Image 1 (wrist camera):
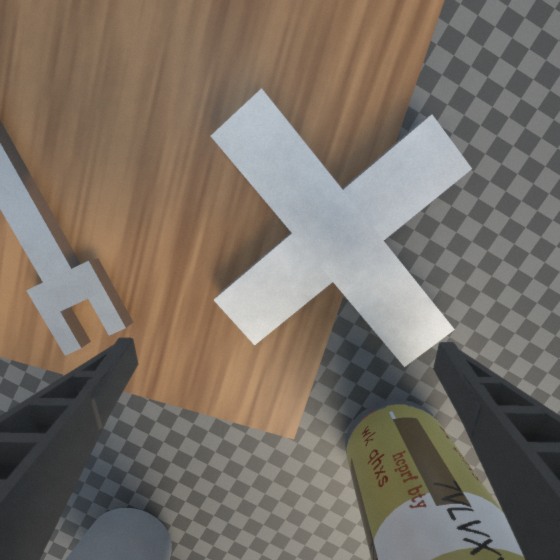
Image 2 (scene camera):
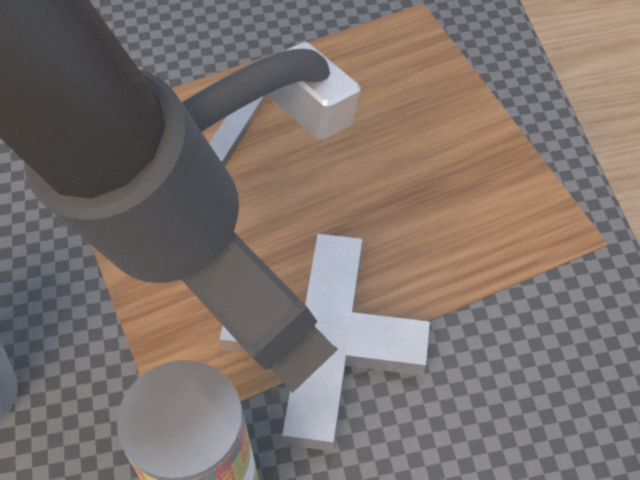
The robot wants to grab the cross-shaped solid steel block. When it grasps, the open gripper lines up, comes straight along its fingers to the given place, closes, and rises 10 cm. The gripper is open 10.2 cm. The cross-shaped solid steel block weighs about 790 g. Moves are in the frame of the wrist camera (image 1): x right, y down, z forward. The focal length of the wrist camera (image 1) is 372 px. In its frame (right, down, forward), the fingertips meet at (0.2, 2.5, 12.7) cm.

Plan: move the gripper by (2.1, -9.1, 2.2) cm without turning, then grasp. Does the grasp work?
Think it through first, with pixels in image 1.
Open fingertips: (211, 114) and (465, 116)
Their height above the table: 2.2 cm
Way in: clear.
Between the pads: nothing. They close 0.6 cm short of it.
Answer: No.

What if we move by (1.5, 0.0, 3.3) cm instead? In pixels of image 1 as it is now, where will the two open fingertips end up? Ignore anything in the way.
(201, 337) and (439, 340)

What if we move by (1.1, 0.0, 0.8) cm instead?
(174, 346) and (455, 350)
